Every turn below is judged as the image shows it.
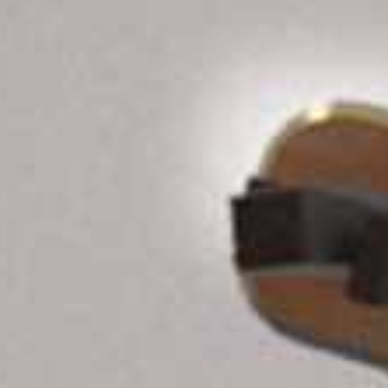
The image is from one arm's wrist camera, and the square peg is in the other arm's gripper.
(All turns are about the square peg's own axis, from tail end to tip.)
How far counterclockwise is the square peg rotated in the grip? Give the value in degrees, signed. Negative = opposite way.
+23
